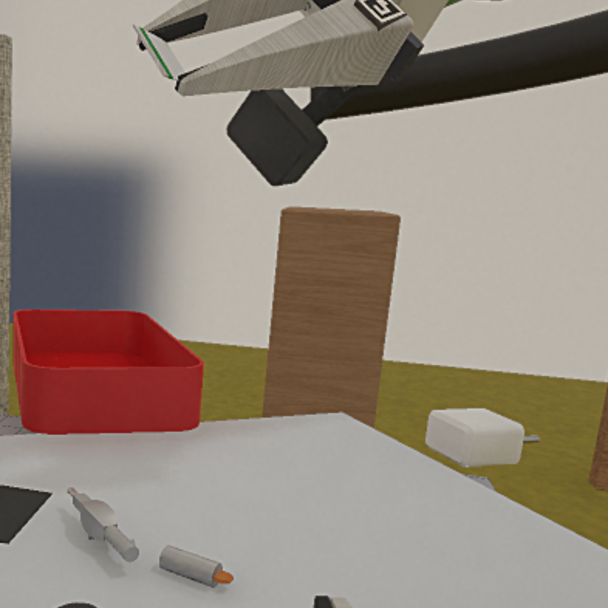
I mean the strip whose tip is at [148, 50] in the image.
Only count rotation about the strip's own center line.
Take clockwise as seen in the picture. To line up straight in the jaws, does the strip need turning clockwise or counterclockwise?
counterclockwise

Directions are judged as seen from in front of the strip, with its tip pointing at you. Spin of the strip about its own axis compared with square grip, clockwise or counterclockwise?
clockwise
